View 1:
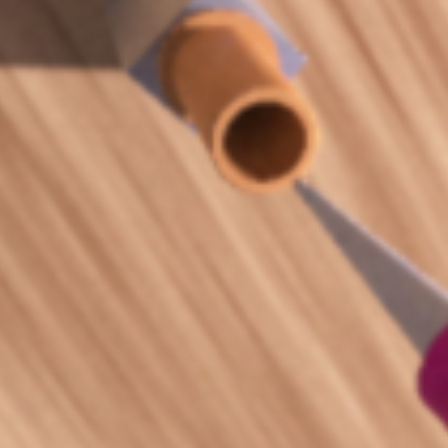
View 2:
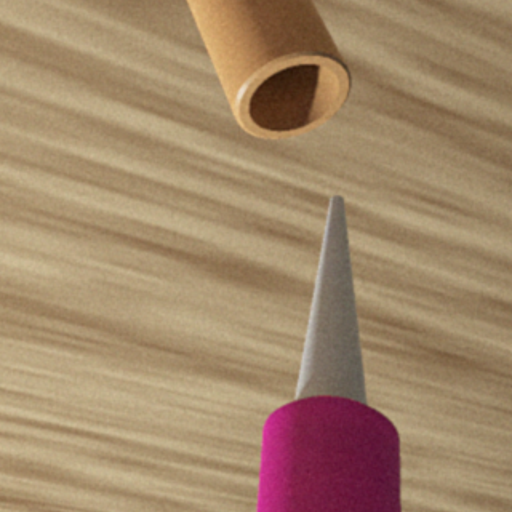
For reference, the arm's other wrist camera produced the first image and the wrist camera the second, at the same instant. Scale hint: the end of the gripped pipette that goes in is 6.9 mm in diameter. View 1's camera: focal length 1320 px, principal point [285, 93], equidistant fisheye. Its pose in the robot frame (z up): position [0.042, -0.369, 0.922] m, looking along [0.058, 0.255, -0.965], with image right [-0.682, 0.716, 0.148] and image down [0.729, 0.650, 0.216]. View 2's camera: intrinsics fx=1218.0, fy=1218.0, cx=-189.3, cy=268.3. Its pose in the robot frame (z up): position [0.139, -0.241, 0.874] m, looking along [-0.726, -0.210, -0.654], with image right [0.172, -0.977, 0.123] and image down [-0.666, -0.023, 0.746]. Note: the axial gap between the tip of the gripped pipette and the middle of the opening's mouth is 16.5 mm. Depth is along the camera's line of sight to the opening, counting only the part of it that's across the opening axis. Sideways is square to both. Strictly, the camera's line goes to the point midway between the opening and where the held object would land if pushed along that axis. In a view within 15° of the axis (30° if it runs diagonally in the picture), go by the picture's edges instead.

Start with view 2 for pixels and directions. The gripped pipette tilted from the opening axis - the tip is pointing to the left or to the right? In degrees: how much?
16° right
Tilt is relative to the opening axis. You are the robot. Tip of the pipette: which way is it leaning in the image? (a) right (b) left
a
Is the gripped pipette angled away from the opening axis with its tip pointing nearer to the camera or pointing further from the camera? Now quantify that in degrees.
12° further
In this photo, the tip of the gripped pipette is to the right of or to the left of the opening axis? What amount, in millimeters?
0 mm
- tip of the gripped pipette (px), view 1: [297, 183]
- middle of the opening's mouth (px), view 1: [264, 141]
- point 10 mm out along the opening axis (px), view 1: [282, 168]
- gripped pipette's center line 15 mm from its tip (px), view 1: [368, 255]
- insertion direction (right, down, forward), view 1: [-0.21, -0.27, 0.94]
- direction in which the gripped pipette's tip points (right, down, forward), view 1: [-0.46, -0.43, 0.77]
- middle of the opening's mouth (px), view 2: [293, 98]
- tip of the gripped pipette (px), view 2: [337, 199]
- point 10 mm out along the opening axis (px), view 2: [320, 155]
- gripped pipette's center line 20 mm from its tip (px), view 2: [333, 332]
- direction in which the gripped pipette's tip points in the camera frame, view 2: [0.30, -0.70, 0.65]
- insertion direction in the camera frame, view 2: [-0.04, -0.74, 0.67]
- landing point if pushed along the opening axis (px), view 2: [291, 102]
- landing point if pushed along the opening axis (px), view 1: [267, 137]
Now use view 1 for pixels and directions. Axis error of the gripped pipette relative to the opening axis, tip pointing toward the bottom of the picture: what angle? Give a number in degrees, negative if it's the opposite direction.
-11
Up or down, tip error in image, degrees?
Up 11°
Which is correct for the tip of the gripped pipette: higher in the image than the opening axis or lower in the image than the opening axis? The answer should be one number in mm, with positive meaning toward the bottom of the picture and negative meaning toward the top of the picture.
-1
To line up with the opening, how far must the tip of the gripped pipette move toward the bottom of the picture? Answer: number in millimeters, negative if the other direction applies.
1
